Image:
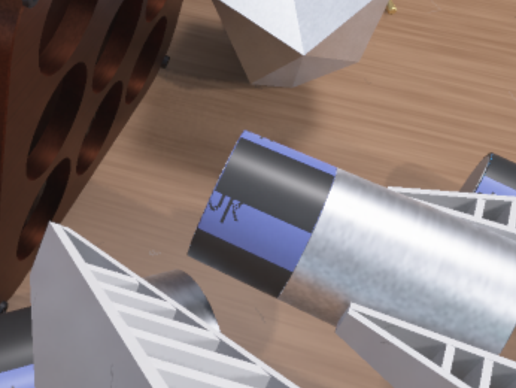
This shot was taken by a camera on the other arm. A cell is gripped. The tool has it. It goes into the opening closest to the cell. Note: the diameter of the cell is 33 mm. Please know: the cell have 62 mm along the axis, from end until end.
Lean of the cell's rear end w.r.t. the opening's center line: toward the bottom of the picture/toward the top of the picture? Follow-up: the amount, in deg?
Up, 0.1°

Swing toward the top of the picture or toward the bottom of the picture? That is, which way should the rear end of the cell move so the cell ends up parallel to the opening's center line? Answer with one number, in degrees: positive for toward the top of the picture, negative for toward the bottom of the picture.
-0.1

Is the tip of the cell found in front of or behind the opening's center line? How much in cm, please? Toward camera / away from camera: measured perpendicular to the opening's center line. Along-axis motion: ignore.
0.0 cm

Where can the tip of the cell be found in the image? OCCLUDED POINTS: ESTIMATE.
(215,192)

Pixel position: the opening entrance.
(57,122)

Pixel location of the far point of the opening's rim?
(71,128)

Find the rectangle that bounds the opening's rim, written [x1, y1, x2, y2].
[25, 61, 87, 180]

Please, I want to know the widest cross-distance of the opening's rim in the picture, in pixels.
130 px

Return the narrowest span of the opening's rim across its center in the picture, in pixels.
32 px

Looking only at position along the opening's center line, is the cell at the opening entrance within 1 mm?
No

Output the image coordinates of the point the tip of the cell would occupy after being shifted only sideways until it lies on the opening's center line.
(215,192)

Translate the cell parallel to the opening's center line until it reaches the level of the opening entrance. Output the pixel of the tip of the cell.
(57,121)
